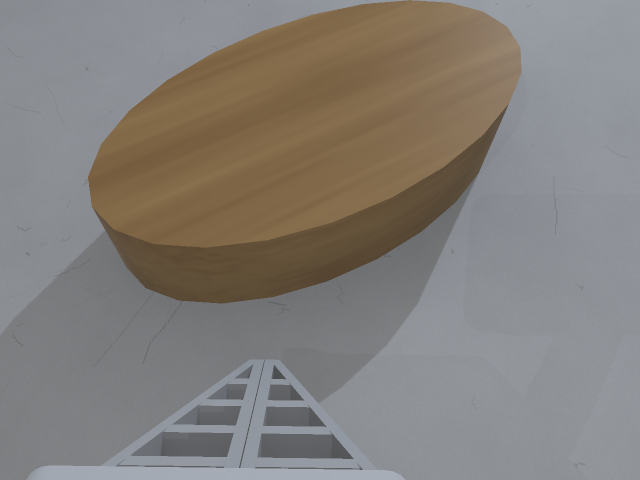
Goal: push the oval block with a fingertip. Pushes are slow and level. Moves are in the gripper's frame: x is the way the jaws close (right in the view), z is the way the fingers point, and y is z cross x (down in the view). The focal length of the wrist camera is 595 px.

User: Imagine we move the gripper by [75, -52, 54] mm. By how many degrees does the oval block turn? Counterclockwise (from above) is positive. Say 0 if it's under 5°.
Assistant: 0

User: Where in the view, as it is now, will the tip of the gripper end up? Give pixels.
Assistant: [525, 132]

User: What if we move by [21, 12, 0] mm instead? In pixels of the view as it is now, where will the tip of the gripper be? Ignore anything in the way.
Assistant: [349, 418]

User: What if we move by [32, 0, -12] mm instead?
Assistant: [406, 401]

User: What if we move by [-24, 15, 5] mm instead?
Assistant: [173, 413]
